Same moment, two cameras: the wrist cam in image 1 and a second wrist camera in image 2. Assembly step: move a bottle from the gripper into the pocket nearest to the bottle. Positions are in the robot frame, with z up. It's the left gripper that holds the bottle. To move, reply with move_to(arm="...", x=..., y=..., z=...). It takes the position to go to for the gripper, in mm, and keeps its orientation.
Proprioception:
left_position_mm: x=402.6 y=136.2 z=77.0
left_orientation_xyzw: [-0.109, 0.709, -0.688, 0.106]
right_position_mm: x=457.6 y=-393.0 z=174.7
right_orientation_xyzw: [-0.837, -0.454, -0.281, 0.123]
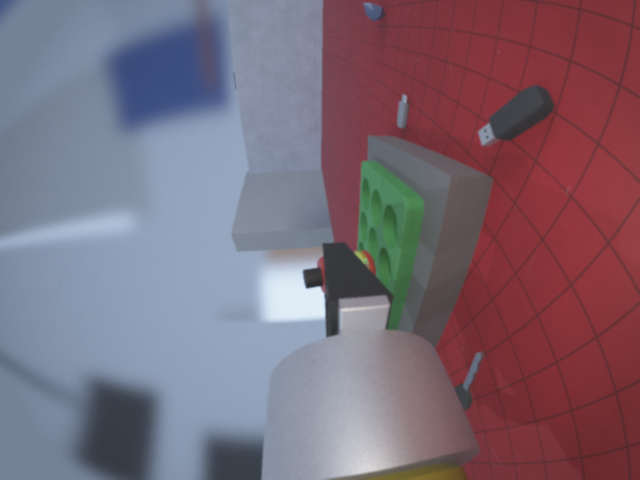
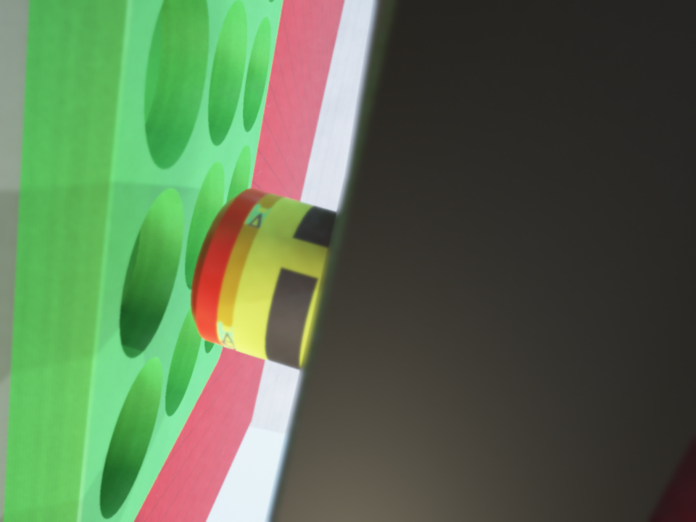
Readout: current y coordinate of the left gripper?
136.2 mm
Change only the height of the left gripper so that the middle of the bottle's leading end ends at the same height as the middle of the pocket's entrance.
move_to(arm="left", x=402.6, y=136.2, z=66.7)
